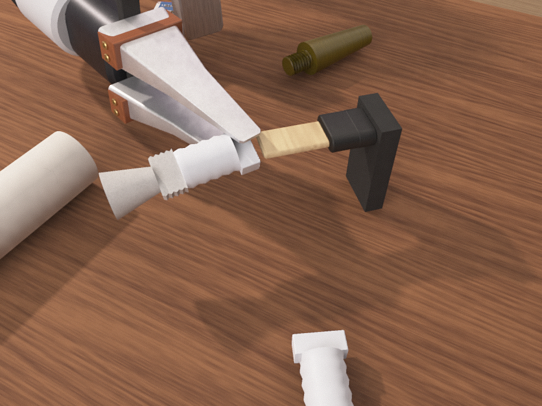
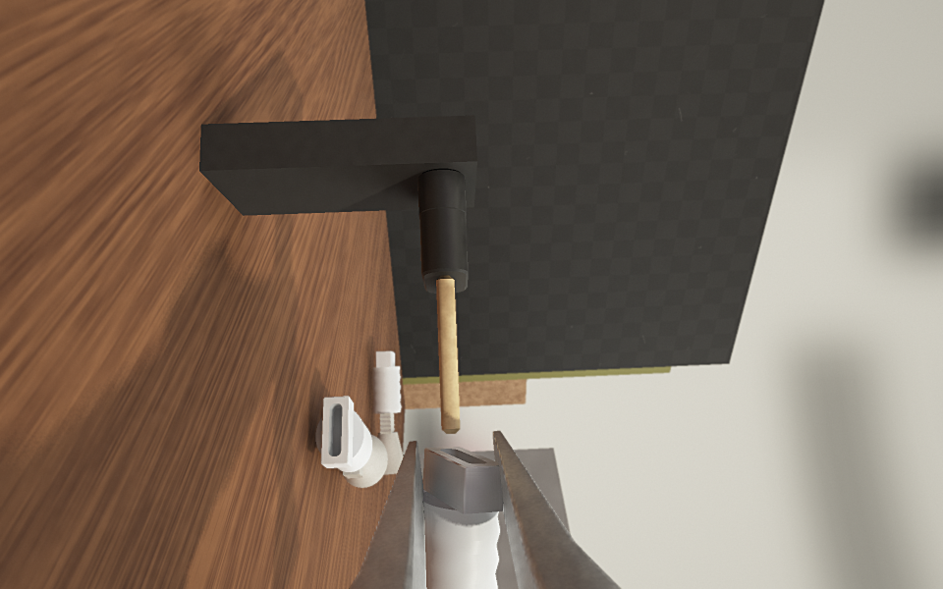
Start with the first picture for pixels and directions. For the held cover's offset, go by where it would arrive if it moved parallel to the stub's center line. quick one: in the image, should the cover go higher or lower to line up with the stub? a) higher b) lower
b
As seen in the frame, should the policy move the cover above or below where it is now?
Below
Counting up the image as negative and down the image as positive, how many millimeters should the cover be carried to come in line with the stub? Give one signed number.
+1.4 mm
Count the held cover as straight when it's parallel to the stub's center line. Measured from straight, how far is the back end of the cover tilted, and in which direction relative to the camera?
3°, toward the camera
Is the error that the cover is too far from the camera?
No
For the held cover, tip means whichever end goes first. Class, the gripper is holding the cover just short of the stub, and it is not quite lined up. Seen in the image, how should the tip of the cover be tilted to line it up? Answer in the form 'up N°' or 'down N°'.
down 9°
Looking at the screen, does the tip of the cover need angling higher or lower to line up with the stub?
Lower
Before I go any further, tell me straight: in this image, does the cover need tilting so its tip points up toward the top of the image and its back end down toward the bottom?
No
